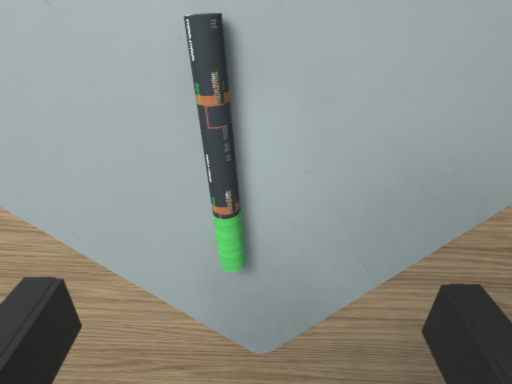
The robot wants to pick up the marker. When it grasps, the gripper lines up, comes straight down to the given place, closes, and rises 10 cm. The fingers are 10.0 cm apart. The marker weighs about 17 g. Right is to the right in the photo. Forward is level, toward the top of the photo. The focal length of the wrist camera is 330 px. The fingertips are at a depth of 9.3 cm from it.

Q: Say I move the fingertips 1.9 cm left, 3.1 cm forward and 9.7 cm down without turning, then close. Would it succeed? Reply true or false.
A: true

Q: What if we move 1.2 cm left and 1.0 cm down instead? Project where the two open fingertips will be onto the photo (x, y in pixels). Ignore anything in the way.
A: [51, 277] and [377, 282]

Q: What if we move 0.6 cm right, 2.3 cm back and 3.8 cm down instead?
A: [148, 268] and [389, 272]

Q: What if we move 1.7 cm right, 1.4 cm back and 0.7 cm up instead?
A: [137, 357] and [488, 363]

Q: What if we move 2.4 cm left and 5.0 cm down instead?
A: [73, 204] and [316, 208]

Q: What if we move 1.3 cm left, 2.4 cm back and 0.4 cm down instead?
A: [61, 343] and [365, 348]

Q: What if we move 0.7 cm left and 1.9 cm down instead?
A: [81, 256] and [383, 260]
